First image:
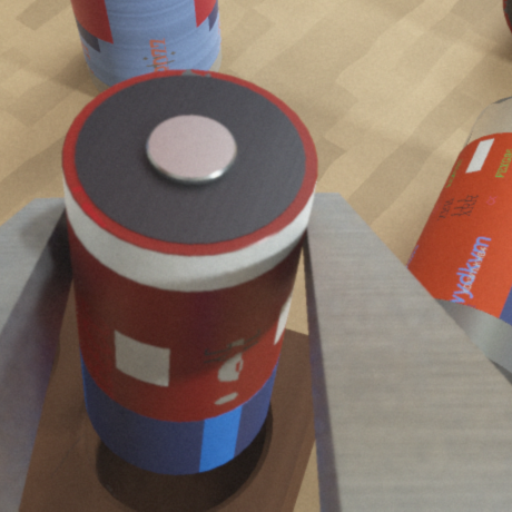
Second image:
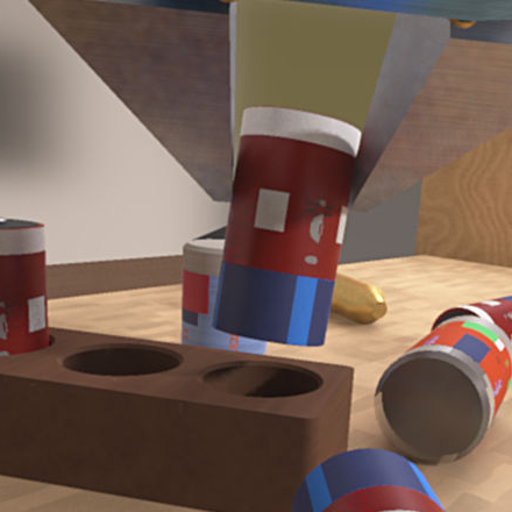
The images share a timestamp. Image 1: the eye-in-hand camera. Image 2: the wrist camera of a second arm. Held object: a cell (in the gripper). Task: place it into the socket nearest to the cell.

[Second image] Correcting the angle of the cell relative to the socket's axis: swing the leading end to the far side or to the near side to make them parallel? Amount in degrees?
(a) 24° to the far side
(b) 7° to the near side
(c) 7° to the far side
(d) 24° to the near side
c
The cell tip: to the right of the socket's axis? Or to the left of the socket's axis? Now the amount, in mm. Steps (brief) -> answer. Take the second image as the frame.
Leading end at x=268, y=335, socket at x=260, y=377
Gap along the axis ≈ 12.2 mm
Pushed straight in, it lands at x=266, y=376
Its miss has a component of 5.4 px right
Scale that way ≈ 3.4 px/mm
Offset = 5.4 / 3.4 = 1.6 mm
Final answer: right, 1.6 mm
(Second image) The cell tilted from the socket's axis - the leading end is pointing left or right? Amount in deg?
left, 6°
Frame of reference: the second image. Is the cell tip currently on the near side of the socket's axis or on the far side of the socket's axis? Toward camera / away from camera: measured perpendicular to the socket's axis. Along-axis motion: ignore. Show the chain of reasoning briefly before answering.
The second image: leading end at x=268, y=335, socket at x=260, y=377
The first image: leading end at x=178, y=387, socket at x=174, y=422
Let g be the gap along the axis, d the offset away from the second image's camera, and s the offset to the right in the second image
s ≈ 1.6 mm
In the second image it looks 12.2 mm out along the axis: 0.96 g + 0.29 d = 12.2
In the first image it looks 5.6 mm out along the axis: 0.36 g + 0.89 d - 0.29 s = 5.6
Solving: g = 12.1 mm, d = 1.9 mm
Final answer: far side
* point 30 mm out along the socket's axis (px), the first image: x=157, y=355
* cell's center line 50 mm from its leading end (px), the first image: x=188, y=207
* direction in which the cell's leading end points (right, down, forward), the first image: [-0.08, 0.65, 0.75]
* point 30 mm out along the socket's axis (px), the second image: x=265, y=276
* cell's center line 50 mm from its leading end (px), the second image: x=296, y=161
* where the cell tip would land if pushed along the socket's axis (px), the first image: x=183, y=412
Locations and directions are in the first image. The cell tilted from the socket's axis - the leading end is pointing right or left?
left
